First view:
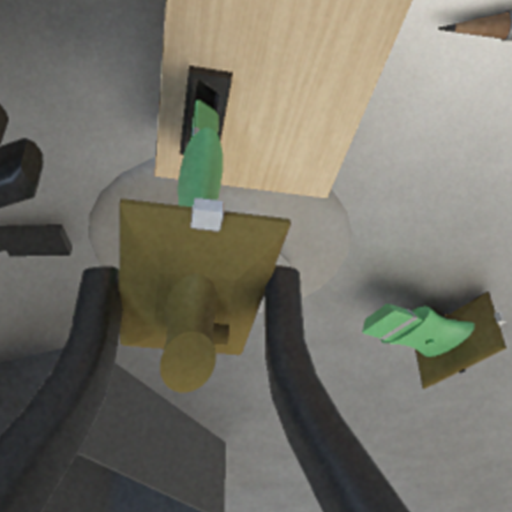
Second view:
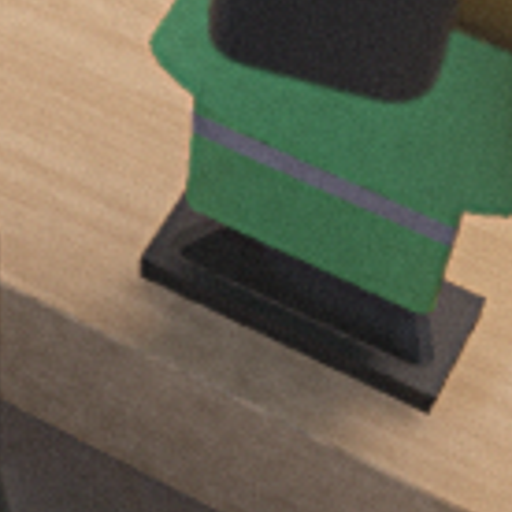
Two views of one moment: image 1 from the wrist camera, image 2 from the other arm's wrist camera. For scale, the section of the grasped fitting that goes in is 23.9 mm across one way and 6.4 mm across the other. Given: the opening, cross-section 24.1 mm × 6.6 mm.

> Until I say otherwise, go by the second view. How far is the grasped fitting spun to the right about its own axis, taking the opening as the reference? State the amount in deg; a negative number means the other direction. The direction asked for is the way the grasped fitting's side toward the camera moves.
0.0

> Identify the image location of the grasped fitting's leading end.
(319, 235)

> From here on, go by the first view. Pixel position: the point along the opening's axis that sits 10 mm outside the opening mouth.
(202, 143)

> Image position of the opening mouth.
(204, 119)

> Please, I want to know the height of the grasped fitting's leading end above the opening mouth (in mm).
7 mm

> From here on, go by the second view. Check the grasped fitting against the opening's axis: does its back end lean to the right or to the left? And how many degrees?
left, 0.2°

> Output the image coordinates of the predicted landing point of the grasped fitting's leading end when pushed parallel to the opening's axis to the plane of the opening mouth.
(310, 276)

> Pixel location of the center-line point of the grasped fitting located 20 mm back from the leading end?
(346, 96)

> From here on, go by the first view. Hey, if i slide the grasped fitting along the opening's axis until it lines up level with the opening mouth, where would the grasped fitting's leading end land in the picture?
(204, 119)

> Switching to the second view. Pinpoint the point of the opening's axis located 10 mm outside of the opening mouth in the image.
(324, 216)

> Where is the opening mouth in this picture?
(311, 277)

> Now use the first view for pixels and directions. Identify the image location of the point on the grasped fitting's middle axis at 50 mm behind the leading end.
(192, 284)

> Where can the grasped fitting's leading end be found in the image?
(203, 135)
